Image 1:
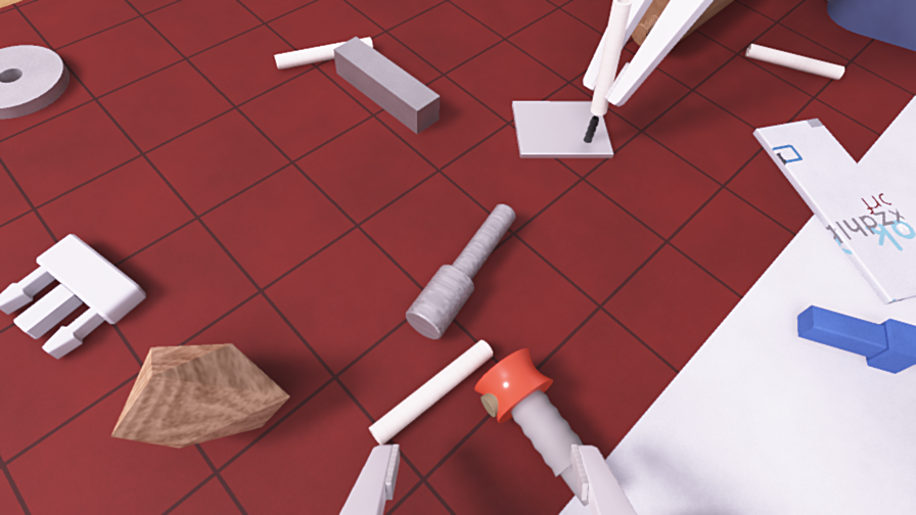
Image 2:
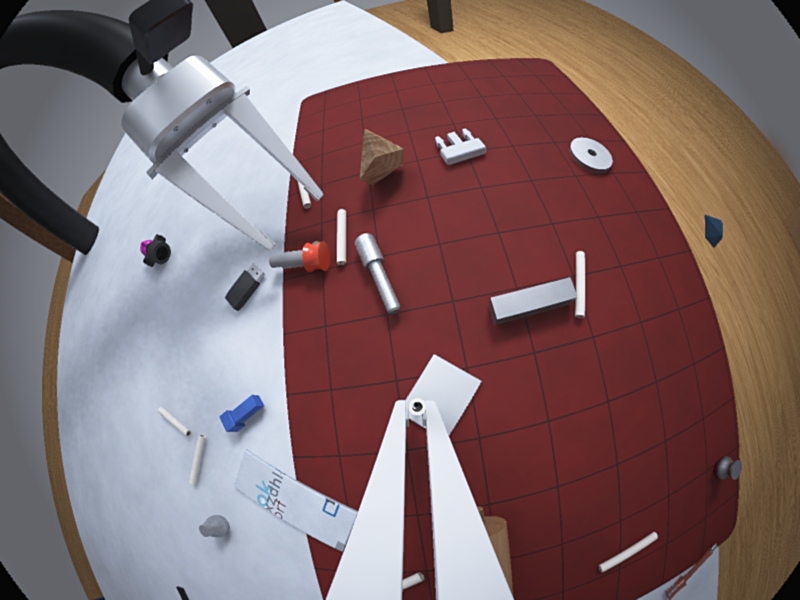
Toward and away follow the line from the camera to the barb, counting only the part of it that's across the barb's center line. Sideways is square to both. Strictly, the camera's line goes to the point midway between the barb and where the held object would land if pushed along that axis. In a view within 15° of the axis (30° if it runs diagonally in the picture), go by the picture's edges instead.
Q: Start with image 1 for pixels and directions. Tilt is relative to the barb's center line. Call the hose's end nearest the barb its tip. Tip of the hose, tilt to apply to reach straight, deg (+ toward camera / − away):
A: -5°

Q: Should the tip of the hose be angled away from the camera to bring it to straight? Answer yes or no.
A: yes

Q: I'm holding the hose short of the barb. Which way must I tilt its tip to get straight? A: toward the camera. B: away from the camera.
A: B

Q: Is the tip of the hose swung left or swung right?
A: It's swung right.

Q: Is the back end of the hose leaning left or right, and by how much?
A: Left, 7°

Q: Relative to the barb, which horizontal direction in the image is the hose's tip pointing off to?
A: Right
